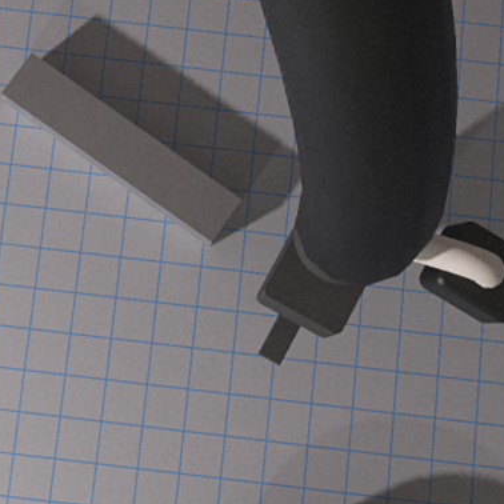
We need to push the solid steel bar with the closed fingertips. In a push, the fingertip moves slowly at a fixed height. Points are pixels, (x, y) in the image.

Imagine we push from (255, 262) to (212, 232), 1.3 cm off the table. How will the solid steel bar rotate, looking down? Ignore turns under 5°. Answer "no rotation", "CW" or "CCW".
no rotation
